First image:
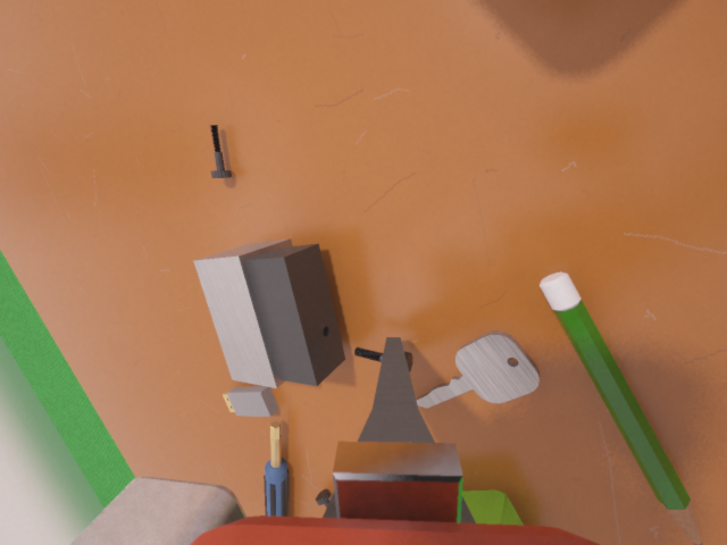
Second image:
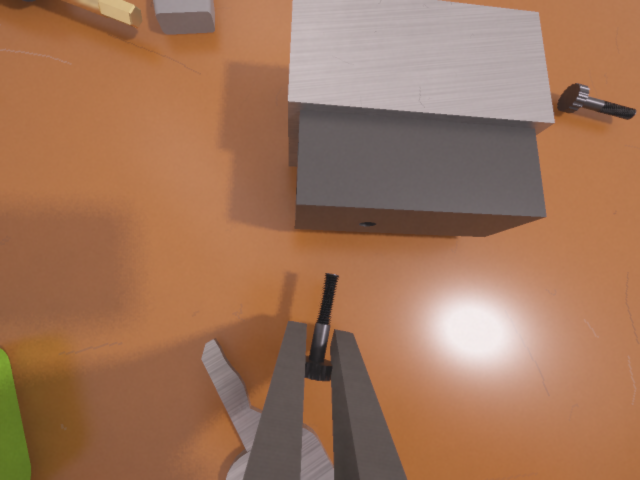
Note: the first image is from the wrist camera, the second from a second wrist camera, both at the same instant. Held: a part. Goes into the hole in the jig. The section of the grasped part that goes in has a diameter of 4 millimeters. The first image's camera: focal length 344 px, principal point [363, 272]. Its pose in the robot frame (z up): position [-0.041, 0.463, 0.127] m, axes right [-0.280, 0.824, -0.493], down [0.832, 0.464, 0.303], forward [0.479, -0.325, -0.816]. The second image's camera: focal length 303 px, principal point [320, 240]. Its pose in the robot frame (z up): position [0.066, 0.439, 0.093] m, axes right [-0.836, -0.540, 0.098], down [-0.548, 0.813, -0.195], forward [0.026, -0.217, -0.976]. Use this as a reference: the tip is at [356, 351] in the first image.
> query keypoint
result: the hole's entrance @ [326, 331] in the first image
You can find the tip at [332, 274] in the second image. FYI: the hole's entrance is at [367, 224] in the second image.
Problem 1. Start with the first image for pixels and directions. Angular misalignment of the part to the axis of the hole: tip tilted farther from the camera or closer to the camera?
closer
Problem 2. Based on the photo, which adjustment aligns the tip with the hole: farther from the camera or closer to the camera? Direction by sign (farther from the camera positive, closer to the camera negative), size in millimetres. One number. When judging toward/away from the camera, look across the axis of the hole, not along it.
-5.4
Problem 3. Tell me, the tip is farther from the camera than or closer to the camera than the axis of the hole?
farther
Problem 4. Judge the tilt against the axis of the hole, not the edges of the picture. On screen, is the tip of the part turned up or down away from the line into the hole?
up
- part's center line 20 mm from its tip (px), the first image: [398, 361]
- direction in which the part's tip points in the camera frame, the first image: [-0.88, -0.11, 0.47]
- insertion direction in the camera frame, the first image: [-0.85, 0.04, 0.53]
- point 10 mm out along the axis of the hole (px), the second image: [367, 261]
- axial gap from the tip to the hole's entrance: 13.5 mm
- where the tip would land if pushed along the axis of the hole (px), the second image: [332, 223]
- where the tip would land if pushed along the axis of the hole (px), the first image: [331, 348]
